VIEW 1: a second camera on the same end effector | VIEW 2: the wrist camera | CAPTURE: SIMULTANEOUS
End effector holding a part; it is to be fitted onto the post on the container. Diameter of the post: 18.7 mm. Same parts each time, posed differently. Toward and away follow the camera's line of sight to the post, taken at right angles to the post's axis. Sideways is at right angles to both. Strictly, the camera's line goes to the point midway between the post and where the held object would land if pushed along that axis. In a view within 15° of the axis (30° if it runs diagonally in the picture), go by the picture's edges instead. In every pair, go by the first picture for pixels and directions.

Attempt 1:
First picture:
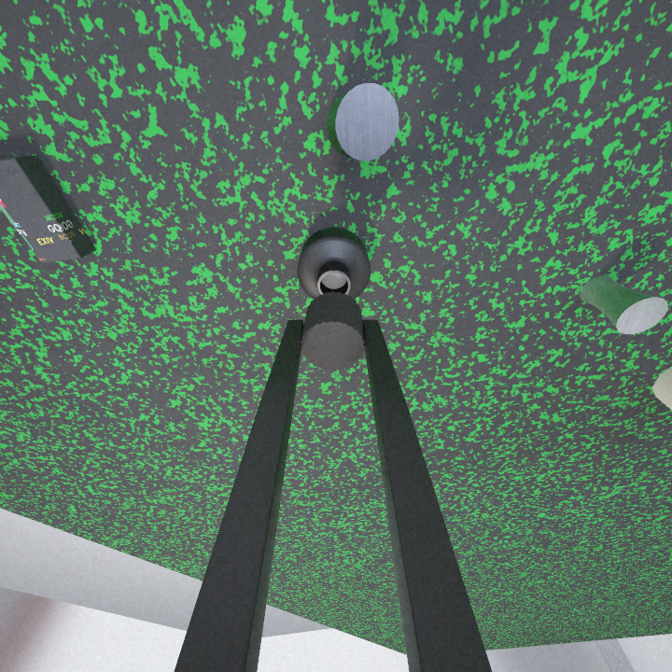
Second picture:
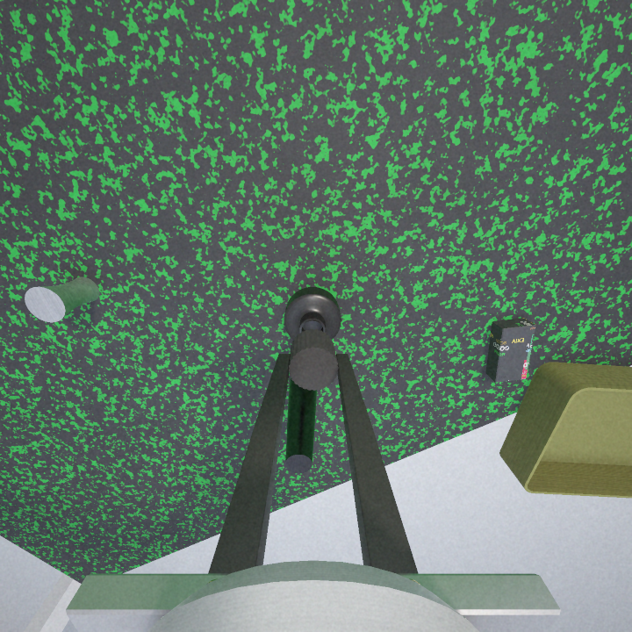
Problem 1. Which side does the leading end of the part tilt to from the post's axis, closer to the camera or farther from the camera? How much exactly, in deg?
closer, 2°
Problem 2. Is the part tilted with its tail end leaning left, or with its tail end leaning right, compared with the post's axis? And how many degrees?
left, 2°
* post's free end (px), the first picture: (334, 286)
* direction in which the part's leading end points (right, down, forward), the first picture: [0.03, -0.60, 0.80]
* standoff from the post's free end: 27.7 mm

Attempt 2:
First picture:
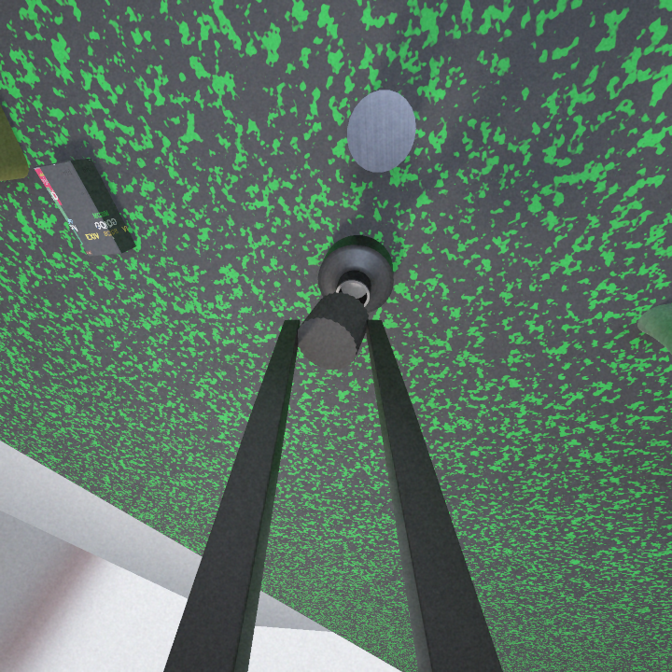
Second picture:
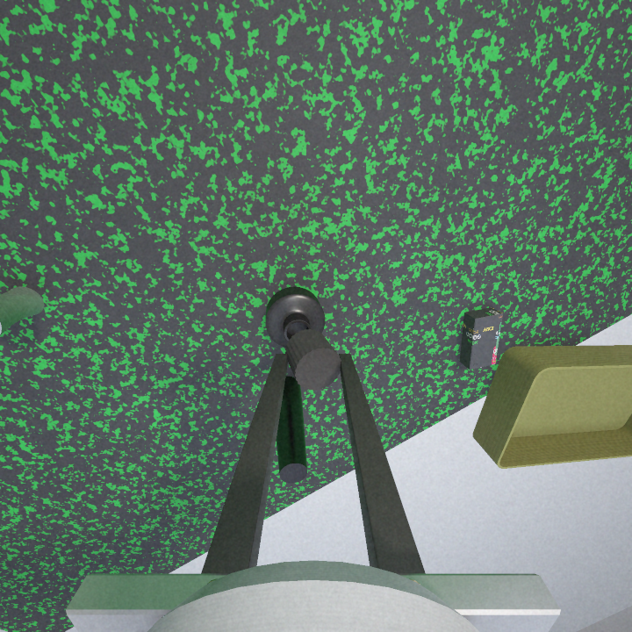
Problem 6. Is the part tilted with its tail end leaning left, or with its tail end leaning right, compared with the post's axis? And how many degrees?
left, 10°
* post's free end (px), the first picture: (352, 296)
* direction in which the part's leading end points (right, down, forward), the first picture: [0.31, -0.54, 0.78]
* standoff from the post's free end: 21.5 mm

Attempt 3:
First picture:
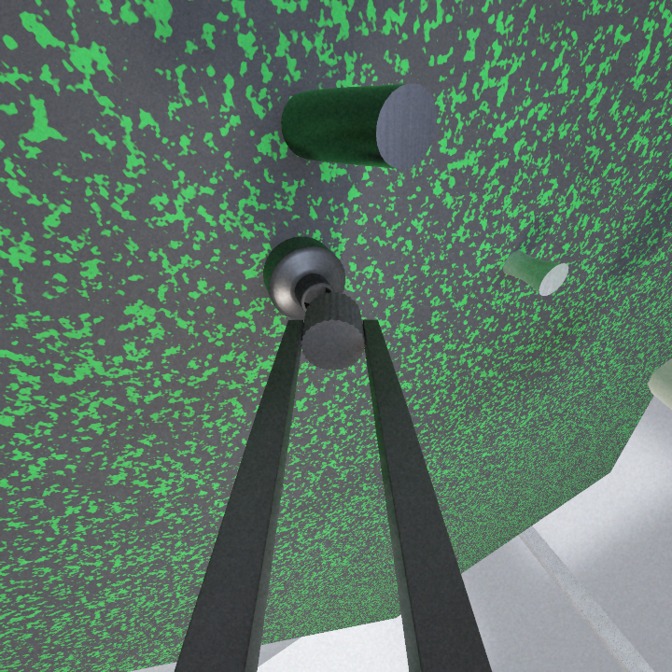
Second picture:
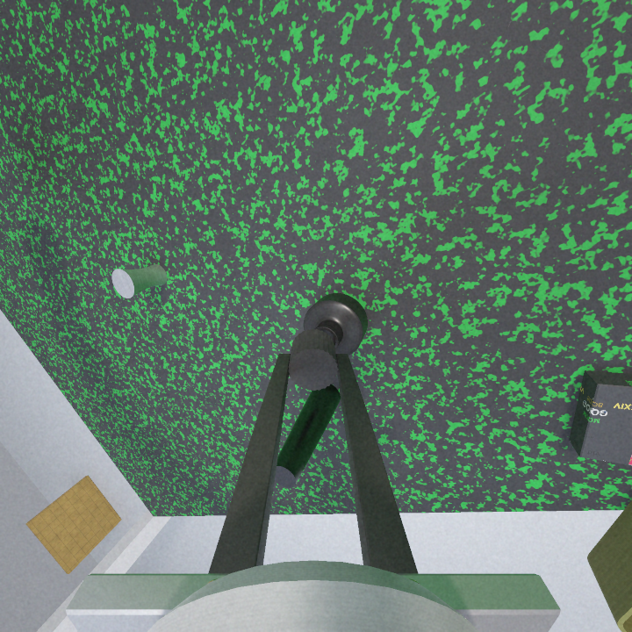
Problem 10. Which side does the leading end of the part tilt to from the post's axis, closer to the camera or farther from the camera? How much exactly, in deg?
farther, 11°
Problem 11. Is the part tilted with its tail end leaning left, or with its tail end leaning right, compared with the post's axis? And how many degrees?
left, 18°
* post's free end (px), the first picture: (319, 300)
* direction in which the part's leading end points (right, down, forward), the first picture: [0.00, -0.58, 0.82]
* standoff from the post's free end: 14.5 mm

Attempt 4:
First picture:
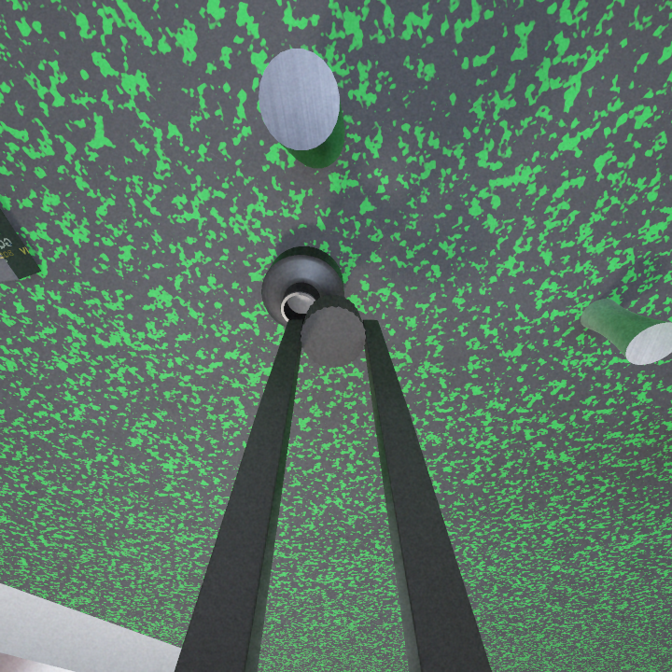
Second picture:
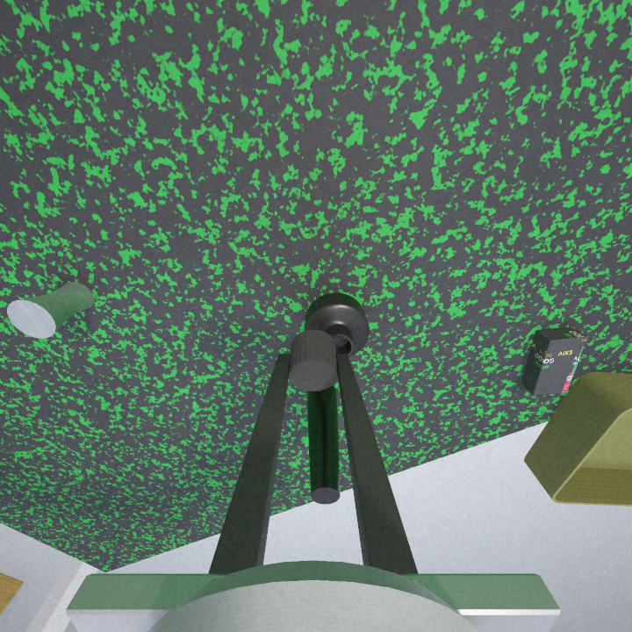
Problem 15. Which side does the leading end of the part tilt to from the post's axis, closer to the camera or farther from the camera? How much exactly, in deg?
farther, 11°
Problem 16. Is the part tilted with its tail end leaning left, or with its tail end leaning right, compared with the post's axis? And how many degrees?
left, 1°
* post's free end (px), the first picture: (299, 310)
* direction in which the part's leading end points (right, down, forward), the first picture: [-0.01, -0.32, 0.95]
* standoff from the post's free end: 3.8 mm

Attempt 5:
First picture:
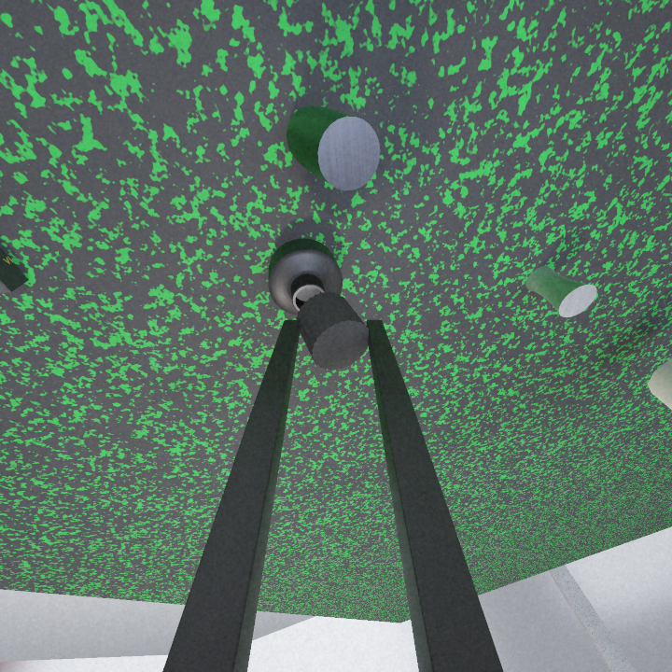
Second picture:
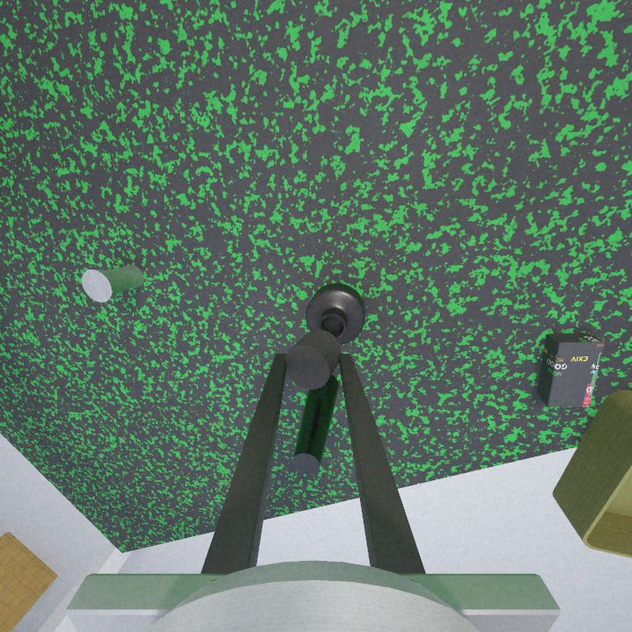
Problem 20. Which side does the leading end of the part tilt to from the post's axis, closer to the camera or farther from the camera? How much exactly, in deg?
closer, 4°
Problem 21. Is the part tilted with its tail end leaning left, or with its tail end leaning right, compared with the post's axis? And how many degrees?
right, 11°
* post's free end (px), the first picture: (309, 300)
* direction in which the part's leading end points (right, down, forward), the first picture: [-0.36, -0.58, 0.73]
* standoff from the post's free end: 23.6 mm

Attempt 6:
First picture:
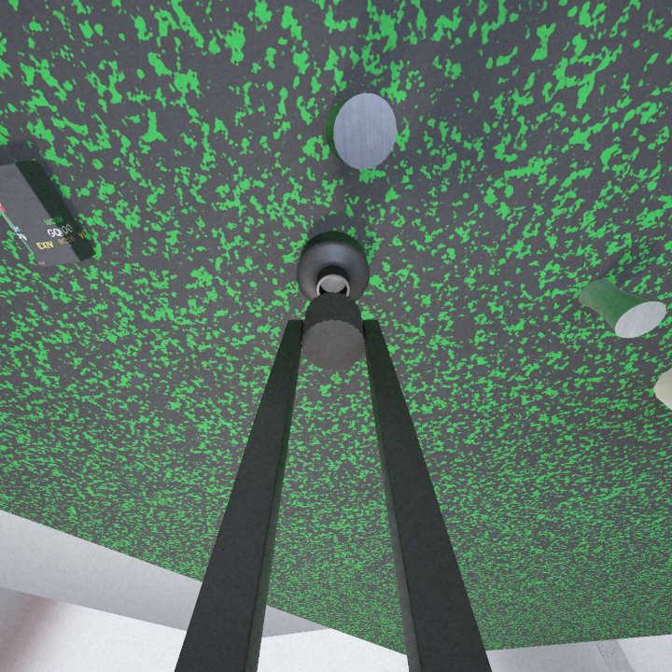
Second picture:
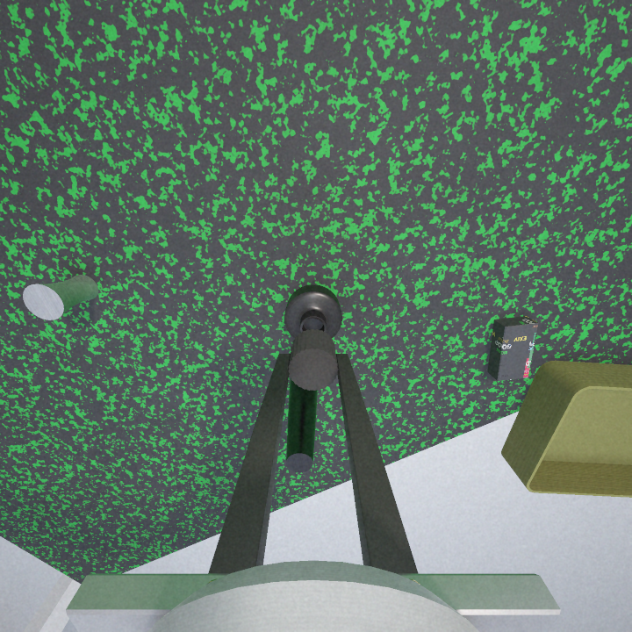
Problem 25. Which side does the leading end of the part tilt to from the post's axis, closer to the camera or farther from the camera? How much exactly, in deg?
0°
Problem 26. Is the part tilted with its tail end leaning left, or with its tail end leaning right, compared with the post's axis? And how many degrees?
0°
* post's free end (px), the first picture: (333, 290)
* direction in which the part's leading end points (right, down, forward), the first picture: [0.00, -0.58, 0.82]
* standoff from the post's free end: 26.8 mm
